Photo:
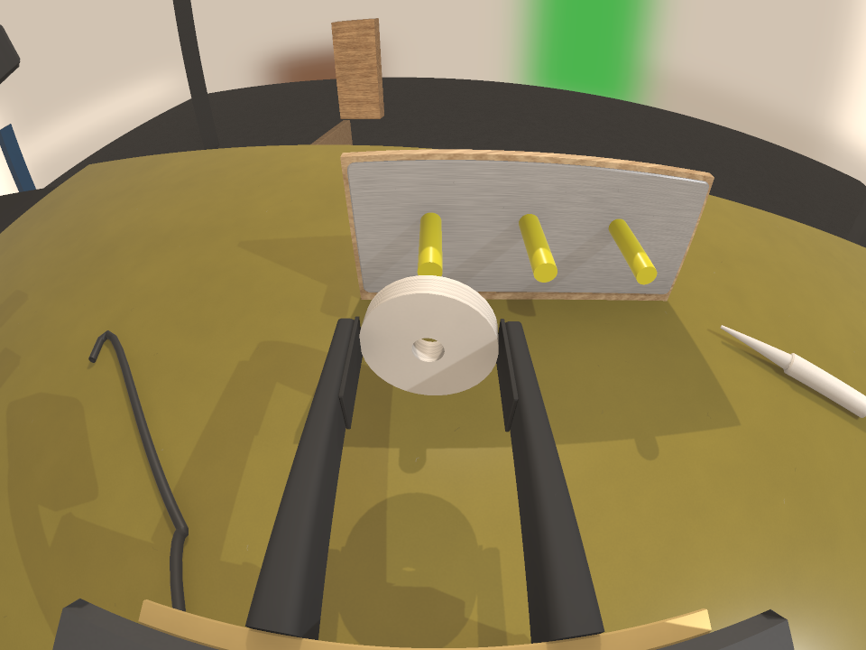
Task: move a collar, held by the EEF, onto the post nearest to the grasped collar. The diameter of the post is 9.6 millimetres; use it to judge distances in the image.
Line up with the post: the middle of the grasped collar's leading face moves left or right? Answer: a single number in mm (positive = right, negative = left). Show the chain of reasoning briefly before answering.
Leading end at [430, 330], post at [430, 272]
Gap along the axis ≈ 32.7 mm
Pushed straight on, it lands at [431, 268]
Its miss has a component of 1.7 px right
Scale that way ≈ 2.64 px/mm
Offset = 1.7 / 2.64 = 0.6 mm
Answer: -0.6
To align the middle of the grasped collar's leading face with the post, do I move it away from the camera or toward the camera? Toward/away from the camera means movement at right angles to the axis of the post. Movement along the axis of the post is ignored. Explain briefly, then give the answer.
Leading end at [430, 330], post at [430, 272]
Gap along the axis ≈ 32.7 mm
Pushed straight on, it lands at [431, 268]
Its miss has a component of 3.5 px toward the camera
Scale that way ≈ 2.1 px/mm
Offset = 3.5 / 2.1 = 1.7 mm
Answer: Away
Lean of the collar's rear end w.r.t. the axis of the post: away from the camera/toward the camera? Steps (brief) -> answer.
If it were straight, the collar would be seen about 45° from end-on
It's seen about 42° from end-on
Its rear end leans 45 - 42 = 3° toward the camera, so its leading end points away from the camera
Answer: Toward
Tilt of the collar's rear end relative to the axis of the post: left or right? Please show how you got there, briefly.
Leading end at [430, 330]
10 mm back along its center line: [427, 352]
If it were straight, that would be at [430, 353]
The difference has a component of 2.9 px left
At about 3.3 px/mm, that's 2.9 / 3.3 = 0.9 mm
Its rear end leans asin(0.9 / 10) = 5° that way, so its leading end points right
Answer: Left
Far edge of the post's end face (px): [429, 282]
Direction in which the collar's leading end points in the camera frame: [0.09, -0.65, 0.76]
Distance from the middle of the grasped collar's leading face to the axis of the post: 1.8 mm
